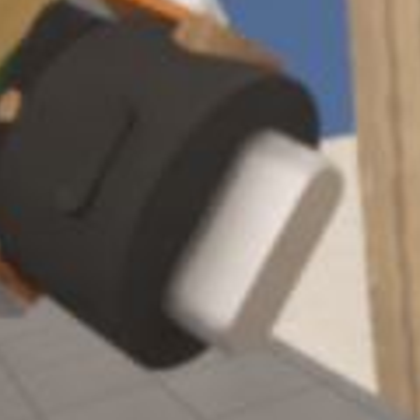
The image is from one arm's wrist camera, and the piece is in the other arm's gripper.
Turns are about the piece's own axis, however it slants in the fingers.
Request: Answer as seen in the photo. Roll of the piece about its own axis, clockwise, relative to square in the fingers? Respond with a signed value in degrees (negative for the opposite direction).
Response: -14
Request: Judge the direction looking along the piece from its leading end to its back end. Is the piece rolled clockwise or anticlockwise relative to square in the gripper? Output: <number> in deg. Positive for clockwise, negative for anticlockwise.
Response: -14
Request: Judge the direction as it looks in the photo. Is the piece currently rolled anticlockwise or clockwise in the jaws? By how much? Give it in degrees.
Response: Anticlockwise, 14°
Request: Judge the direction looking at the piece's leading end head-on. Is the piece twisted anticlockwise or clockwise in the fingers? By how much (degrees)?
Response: Anticlockwise, 14°
